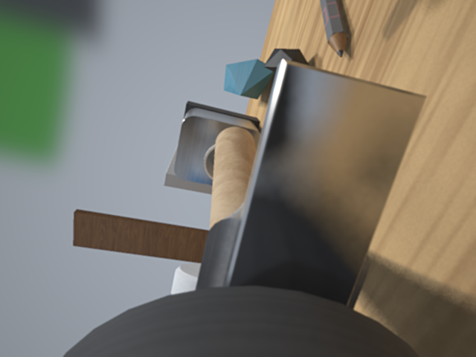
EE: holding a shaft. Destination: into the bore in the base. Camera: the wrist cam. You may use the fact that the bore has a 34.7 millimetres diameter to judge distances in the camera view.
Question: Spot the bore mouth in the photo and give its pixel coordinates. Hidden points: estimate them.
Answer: [225, 164]

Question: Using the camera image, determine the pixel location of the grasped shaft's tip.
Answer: [235, 143]

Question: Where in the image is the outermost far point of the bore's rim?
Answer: [228, 181]

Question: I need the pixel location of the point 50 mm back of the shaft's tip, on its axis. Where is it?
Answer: [237, 181]

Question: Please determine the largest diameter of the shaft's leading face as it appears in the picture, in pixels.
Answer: 33 px

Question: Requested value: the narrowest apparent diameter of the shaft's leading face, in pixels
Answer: 30 px

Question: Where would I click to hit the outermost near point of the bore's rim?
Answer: [221, 145]

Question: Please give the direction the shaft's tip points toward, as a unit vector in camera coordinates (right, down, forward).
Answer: [-0.05, -0.56, 0.83]

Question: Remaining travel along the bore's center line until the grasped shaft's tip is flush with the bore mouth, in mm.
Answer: Hard to tell from this far: about 20 to 46 mm. A closer look would settle it.

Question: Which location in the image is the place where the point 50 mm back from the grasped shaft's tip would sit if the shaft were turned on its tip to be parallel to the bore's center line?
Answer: [241, 167]

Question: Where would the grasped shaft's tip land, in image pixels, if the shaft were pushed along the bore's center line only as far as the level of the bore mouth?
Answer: [232, 133]

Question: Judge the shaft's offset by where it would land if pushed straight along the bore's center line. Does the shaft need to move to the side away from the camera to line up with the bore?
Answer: Yes

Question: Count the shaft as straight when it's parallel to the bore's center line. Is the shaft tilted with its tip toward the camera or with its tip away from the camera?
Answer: It's tilted 11° with its tip toward the camera.

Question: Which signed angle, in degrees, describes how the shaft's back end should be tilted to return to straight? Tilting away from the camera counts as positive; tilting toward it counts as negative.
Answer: -11°

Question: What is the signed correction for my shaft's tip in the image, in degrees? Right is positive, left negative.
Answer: -4°

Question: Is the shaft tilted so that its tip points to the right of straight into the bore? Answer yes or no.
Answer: yes

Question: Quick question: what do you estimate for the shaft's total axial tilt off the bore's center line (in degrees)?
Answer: 11°
